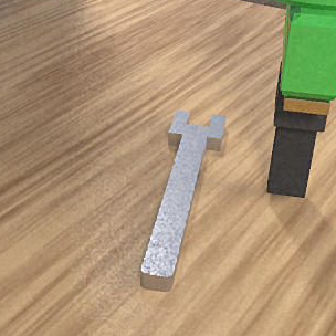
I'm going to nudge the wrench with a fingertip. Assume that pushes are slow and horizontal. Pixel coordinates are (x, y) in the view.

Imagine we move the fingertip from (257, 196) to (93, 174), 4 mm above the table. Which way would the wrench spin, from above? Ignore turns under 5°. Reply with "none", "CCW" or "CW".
CW
